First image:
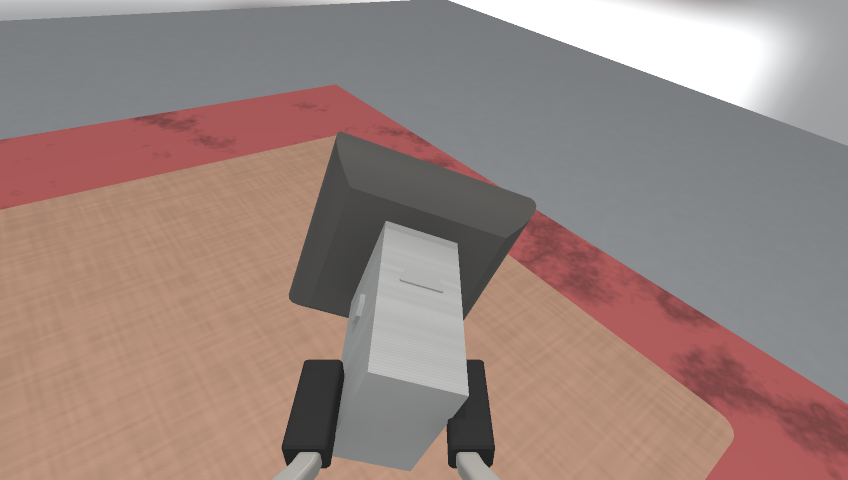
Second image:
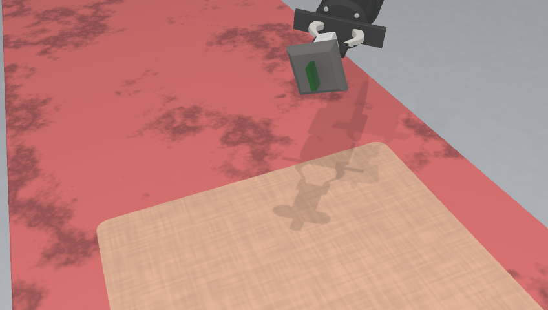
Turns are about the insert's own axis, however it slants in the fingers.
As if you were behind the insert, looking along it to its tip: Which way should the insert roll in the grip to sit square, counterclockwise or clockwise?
Counterclockwise
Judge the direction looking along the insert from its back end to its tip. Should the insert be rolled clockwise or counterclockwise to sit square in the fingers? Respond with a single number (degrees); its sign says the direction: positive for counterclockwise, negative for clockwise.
21
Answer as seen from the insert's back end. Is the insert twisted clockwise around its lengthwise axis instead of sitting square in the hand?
Yes
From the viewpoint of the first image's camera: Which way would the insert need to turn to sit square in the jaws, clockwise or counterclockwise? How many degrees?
Counterclockwise, 21 degrees
